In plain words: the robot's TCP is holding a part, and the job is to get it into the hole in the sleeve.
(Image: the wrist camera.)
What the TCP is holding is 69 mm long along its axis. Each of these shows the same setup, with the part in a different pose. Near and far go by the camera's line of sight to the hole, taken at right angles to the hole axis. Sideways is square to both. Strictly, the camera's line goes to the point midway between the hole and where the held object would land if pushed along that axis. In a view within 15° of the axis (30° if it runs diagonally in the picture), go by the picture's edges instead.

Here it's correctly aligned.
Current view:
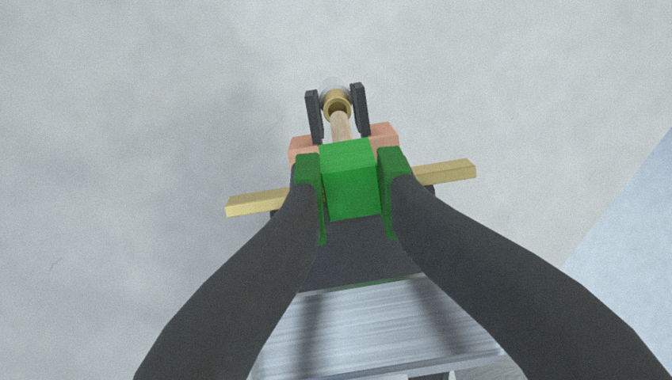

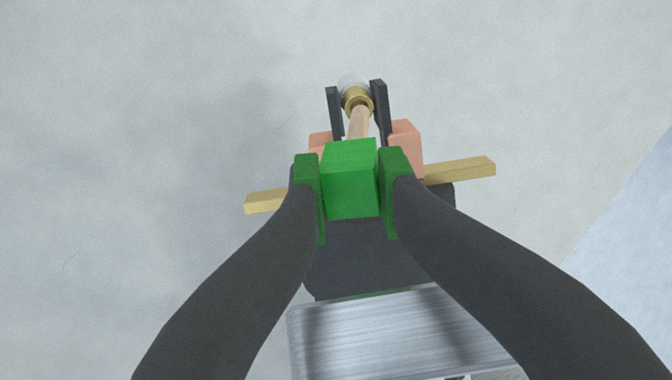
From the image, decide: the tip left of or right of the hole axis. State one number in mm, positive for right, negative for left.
0

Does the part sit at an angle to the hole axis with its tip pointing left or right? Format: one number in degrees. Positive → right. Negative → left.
+8

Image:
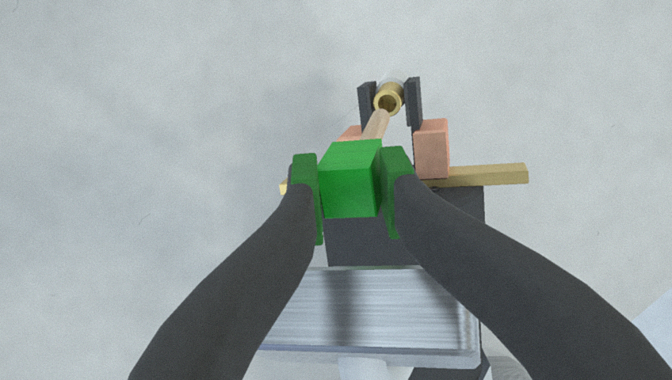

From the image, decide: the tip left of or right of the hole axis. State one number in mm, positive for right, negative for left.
0

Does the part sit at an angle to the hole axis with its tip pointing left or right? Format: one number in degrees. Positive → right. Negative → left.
0

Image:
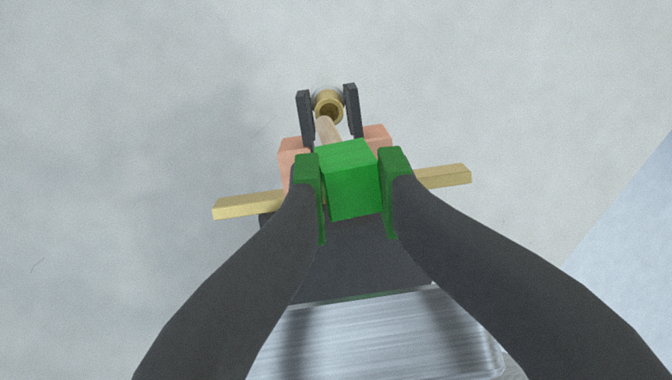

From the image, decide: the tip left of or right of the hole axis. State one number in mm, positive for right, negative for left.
-3

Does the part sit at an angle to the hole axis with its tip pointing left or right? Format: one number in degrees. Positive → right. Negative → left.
-6

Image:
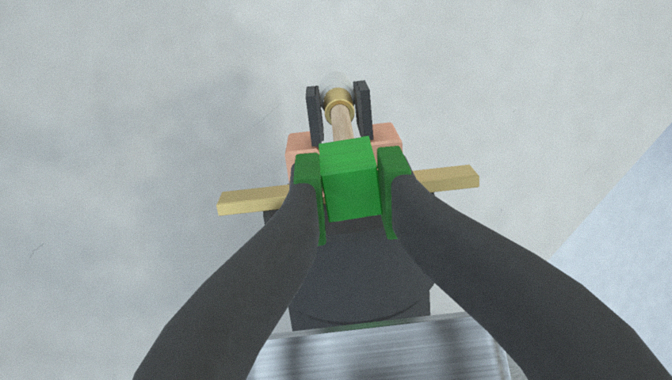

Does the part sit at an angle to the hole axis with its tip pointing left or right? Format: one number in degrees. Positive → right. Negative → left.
0

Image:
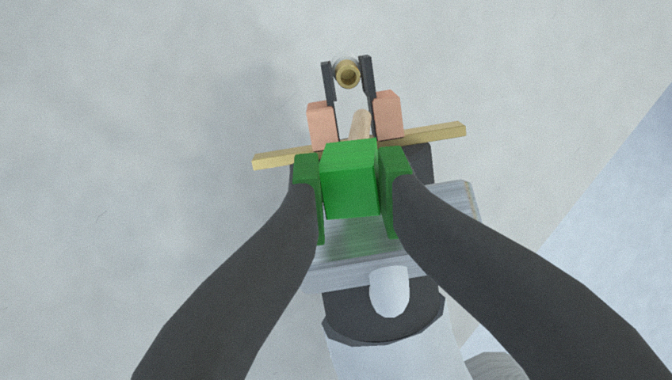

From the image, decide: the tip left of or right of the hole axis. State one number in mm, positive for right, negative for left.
+1

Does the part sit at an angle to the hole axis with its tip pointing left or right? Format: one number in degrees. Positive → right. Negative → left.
+8

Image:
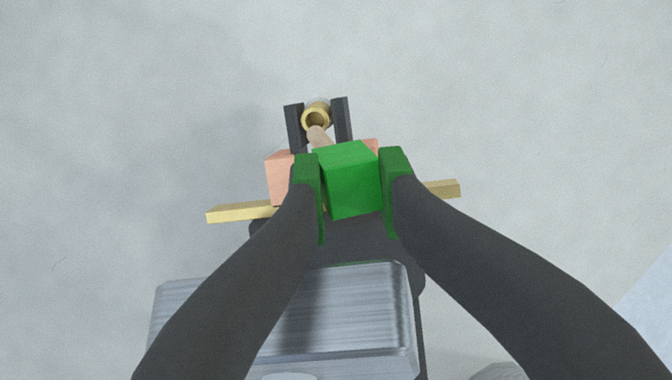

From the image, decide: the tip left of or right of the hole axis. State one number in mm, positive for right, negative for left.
+2

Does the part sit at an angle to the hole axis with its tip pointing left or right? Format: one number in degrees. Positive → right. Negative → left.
-17

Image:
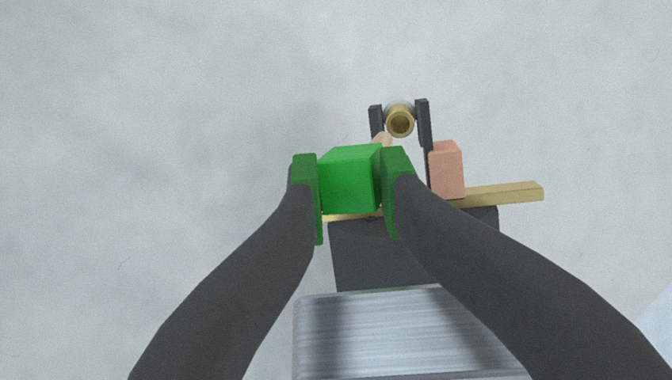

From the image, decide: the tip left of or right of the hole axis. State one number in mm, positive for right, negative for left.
-6

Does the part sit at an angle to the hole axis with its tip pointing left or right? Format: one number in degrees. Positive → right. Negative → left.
+8
